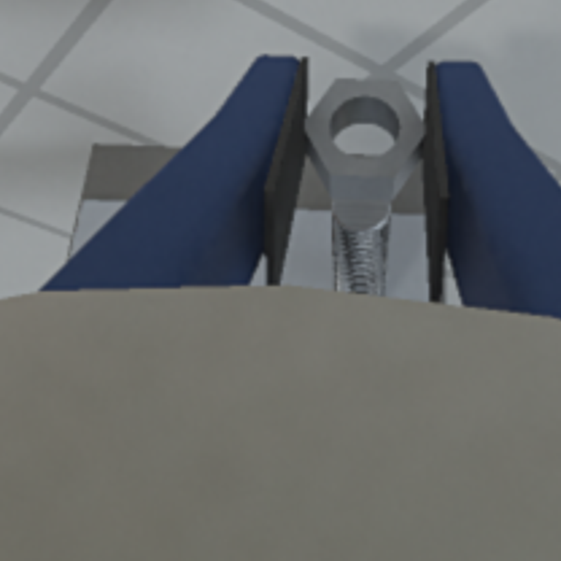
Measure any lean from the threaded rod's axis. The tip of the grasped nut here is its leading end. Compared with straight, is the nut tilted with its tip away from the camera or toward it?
It's tilted with its tip away from the camera.
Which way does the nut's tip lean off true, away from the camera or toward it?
Away
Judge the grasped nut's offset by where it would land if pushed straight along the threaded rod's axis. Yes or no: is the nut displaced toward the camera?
No
